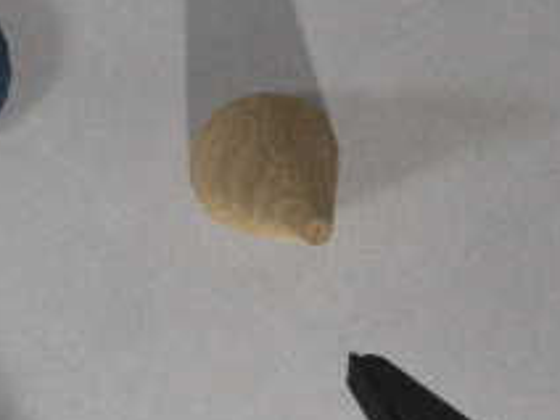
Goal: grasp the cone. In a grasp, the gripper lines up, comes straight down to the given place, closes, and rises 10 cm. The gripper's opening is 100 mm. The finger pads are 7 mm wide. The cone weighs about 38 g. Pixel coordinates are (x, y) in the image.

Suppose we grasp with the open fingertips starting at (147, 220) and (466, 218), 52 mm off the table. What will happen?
It's held firmly, and lifts cleanly.
